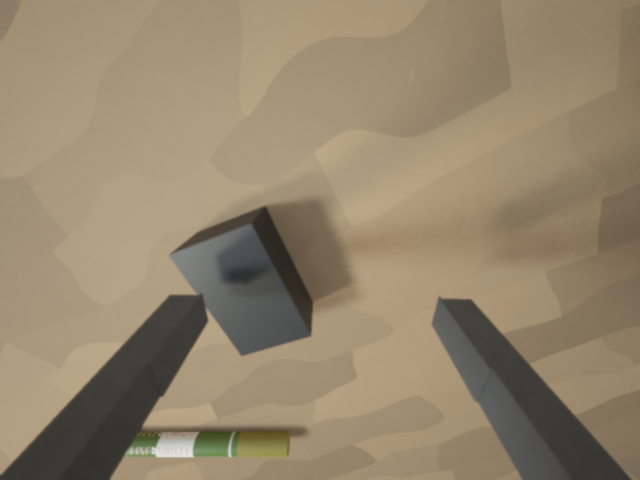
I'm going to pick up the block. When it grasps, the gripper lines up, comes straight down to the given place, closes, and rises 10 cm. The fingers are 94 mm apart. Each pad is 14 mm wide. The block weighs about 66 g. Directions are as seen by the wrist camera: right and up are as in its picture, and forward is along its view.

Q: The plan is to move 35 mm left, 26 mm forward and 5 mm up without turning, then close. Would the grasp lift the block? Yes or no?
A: Yes

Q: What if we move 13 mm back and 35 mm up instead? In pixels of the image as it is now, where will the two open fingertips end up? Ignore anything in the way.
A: (189, 219) and (451, 223)

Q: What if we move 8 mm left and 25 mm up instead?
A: (185, 247) and (414, 250)
